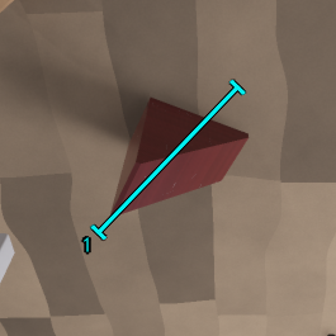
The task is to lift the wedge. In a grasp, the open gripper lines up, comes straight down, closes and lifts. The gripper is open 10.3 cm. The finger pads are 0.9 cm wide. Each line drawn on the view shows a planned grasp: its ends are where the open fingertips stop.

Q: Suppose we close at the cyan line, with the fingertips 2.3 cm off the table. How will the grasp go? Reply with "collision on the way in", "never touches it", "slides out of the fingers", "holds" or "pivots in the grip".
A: holds
